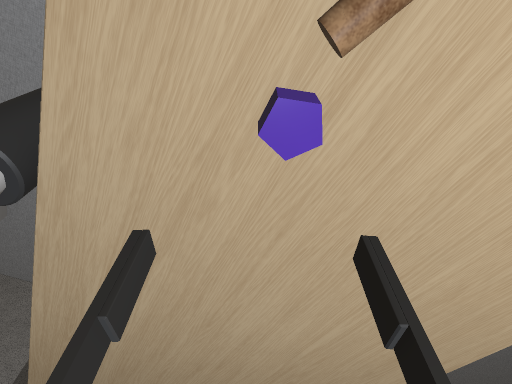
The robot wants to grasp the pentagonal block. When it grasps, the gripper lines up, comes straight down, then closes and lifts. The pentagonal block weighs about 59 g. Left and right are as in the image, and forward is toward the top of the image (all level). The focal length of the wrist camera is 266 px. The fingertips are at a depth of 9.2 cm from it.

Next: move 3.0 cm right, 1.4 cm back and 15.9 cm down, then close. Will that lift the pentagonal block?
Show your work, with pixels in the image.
Open fingertips: [252, 118] and [333, 120]
Their height above the table: 1.7 cm
Way in: clear.
The fingers overlap it by 1.4 cm from their tips.
Width at the pads: 5.1 cm
Once gripped, the pads press on it about 20° from head-on.
Weight: about 59 g
Center of mass: [291, 122], 0.4 cm horizontally from the middle of where it's gripped
The pads can hold that.
Answer: Yes

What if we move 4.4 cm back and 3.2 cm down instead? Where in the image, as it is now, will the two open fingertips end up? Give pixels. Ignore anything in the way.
[191, 255] and [321, 258]

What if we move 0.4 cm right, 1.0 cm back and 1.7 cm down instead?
[181, 228] and [348, 233]

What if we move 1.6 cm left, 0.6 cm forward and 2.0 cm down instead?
[126, 193] and [304, 198]

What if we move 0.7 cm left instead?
[133, 241] and [335, 246]
